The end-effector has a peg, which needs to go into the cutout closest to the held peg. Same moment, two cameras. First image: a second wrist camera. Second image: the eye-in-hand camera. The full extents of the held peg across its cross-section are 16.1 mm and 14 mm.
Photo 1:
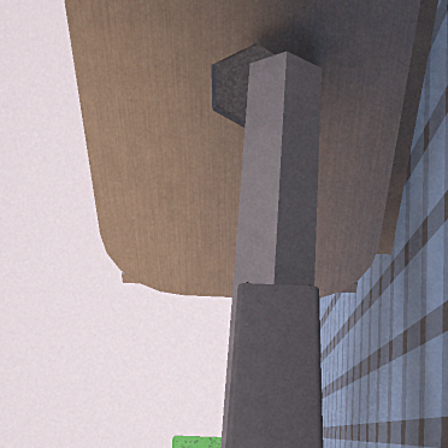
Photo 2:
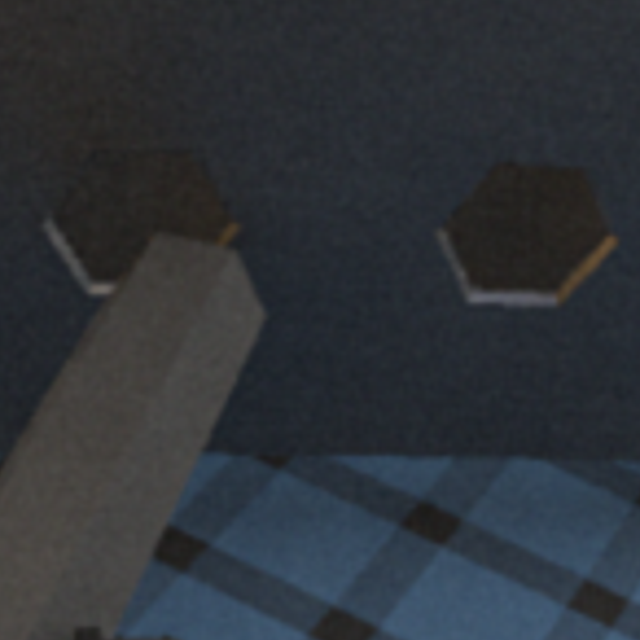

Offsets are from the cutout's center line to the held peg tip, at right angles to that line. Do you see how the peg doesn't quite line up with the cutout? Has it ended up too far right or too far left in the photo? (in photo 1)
It's ended up too far right.
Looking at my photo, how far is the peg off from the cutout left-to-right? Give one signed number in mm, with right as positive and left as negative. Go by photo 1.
+6 mm
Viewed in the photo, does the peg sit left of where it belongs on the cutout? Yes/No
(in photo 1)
No
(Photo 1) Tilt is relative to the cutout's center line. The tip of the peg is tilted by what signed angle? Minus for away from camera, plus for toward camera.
+21°
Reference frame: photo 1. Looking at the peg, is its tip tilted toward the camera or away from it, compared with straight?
toward
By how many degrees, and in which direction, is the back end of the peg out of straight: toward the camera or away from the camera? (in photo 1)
21°, away from the camera
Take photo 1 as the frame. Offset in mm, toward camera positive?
5 mm
